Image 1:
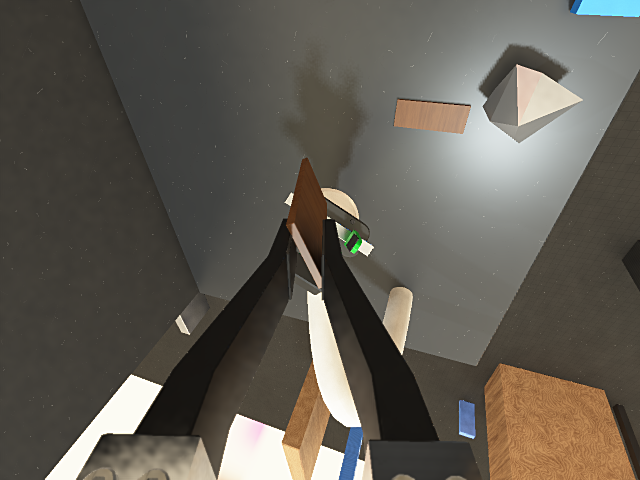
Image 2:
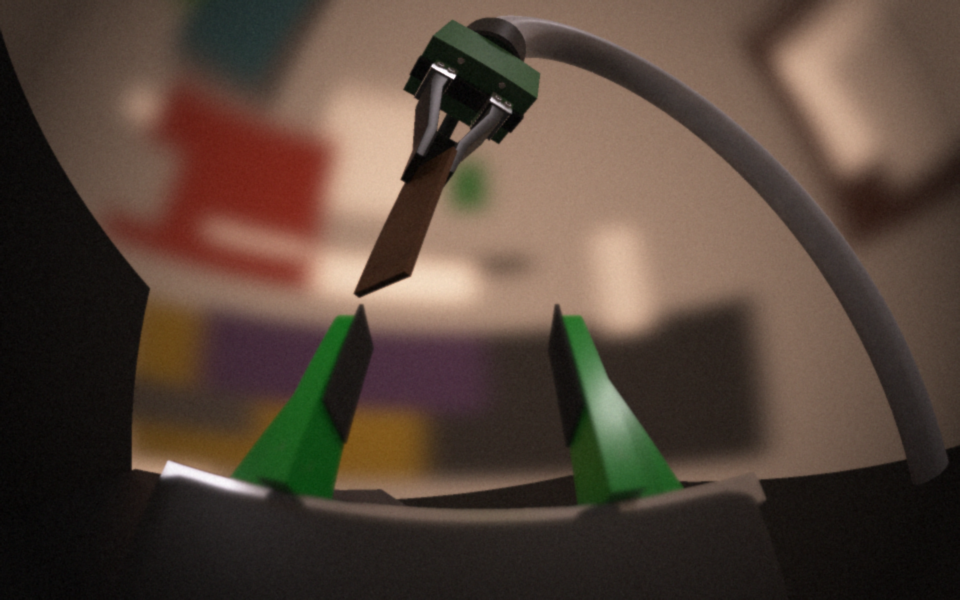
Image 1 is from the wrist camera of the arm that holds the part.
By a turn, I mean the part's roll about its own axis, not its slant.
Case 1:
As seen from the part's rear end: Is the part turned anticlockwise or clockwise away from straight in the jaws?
anticlockwise
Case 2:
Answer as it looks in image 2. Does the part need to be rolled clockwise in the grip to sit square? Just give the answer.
no
